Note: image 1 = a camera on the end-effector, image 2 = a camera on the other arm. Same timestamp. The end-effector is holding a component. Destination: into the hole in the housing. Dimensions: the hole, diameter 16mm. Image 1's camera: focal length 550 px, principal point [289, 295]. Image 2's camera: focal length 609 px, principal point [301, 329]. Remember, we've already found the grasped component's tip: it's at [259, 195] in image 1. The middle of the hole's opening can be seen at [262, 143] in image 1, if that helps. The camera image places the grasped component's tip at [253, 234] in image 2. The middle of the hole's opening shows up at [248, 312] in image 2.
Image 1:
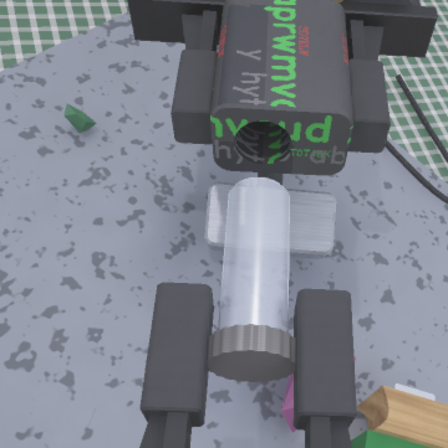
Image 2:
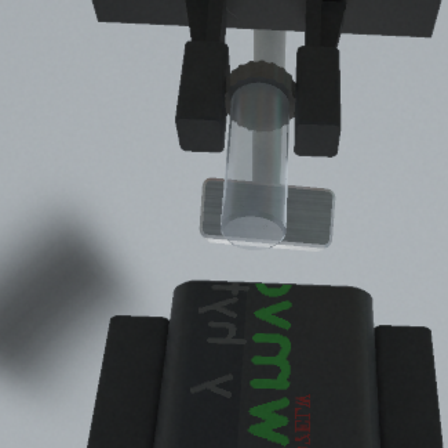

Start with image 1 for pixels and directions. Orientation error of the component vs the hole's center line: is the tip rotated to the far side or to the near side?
Near side
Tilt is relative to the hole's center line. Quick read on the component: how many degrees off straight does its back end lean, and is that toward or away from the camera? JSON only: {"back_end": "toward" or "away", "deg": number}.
{"back_end": "away", "deg": 3}
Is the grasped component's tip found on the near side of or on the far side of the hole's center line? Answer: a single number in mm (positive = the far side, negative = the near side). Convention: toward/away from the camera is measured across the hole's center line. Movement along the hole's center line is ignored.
-5.9
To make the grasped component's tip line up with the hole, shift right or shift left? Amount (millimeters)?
Right, 0.3 mm
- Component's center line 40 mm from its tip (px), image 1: [252, 346]
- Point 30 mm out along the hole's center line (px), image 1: [259, 229]
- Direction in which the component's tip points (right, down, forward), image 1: [0.01, -0.88, 0.47]
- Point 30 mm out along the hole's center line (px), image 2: [255, 196]
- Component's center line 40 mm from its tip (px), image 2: [260, 103]
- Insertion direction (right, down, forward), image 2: [-0.01, 0.88, -0.47]
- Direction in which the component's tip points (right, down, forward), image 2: [-0.01, 0.90, -0.43]
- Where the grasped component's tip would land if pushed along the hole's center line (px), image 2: [247, 326]
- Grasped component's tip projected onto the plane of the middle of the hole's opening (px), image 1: [262, 126]
